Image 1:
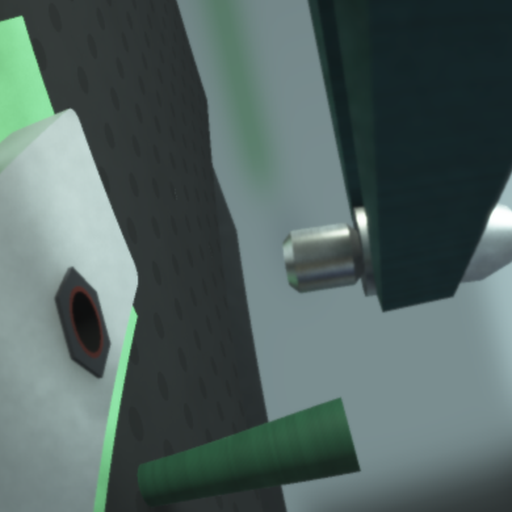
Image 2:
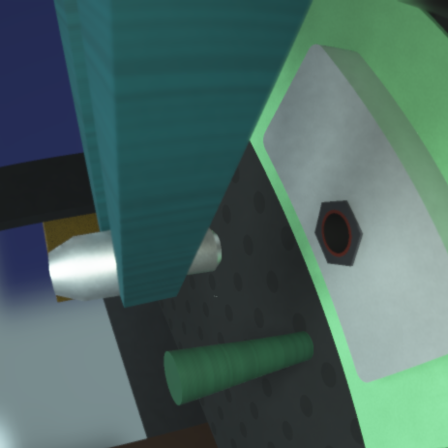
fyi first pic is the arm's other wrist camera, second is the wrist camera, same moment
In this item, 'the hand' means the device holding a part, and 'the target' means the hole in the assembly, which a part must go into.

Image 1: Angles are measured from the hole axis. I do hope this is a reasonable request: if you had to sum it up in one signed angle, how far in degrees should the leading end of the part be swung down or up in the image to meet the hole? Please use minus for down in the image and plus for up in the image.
-5.5°
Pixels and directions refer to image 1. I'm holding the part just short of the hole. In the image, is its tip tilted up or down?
Up
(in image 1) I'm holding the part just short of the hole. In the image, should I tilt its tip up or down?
Down
